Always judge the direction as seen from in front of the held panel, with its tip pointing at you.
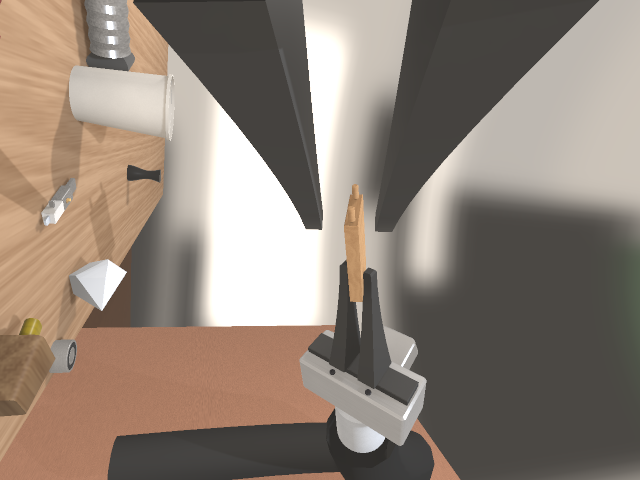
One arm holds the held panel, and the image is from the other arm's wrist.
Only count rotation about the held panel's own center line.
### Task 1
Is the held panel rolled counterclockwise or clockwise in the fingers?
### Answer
counterclockwise
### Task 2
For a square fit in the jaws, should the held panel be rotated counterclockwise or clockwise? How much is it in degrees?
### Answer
clockwise, 26 degrees
